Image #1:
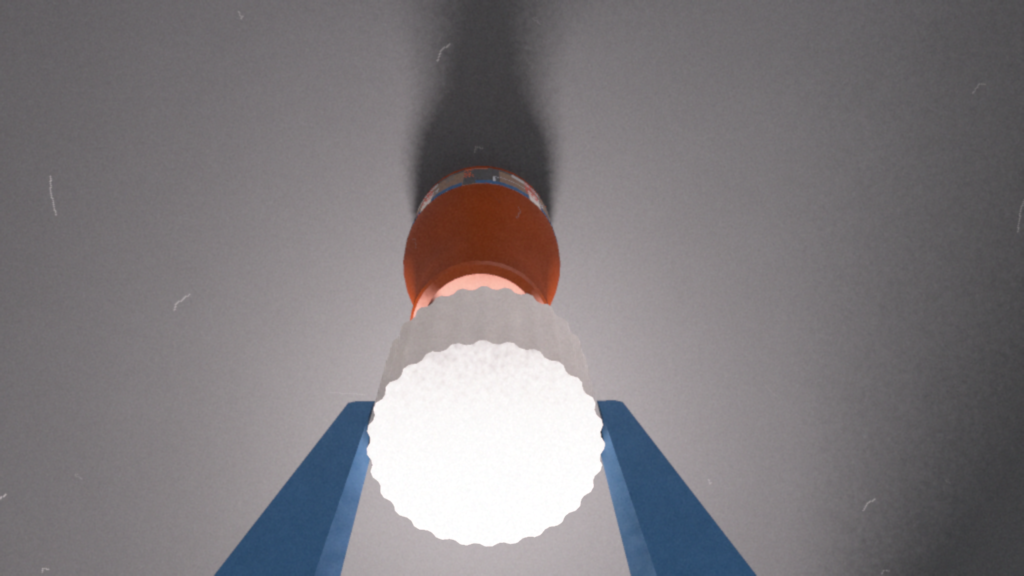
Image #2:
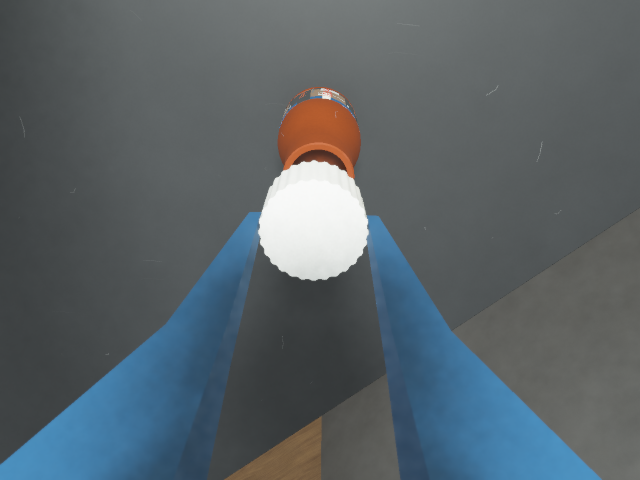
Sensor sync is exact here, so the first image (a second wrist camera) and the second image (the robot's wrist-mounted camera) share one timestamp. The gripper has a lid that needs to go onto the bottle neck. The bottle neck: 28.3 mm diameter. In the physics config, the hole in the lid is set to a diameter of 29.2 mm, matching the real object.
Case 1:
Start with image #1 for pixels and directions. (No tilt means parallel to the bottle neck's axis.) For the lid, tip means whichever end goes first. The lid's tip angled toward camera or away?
toward
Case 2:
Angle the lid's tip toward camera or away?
away
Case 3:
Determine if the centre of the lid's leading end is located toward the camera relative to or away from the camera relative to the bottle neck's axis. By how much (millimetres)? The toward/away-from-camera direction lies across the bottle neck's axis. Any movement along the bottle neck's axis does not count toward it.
Toward, 1.1 mm
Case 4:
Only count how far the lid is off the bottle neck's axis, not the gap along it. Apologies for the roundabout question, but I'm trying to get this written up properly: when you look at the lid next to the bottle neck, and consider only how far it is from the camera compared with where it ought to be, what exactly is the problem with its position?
It's too close to the camera
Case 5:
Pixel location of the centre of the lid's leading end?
(486, 380)
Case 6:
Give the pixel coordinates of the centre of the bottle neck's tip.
(480, 330)
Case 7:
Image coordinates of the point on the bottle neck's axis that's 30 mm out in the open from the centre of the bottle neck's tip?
(479, 394)
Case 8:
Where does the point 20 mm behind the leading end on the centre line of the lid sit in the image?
(486, 445)
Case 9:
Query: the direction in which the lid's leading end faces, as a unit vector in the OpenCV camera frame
[-0.03, -0.36, 0.93]
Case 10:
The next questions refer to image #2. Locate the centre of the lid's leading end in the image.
(314, 208)
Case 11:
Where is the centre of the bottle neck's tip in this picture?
(318, 178)
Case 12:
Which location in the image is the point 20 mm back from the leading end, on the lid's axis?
(313, 231)
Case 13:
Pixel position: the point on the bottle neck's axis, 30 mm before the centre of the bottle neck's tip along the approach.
(317, 209)
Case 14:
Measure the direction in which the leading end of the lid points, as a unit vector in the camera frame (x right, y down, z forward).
[-0.01, -0.41, 0.91]
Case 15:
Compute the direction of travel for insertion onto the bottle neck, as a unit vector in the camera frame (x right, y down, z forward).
[0.00, -0.47, 0.89]
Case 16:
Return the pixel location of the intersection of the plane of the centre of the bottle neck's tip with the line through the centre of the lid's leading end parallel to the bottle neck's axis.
(315, 180)
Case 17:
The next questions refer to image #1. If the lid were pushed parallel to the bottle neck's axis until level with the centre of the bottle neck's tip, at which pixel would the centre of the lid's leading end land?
(486, 325)
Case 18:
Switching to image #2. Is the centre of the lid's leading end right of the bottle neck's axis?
No
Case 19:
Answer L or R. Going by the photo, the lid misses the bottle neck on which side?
L
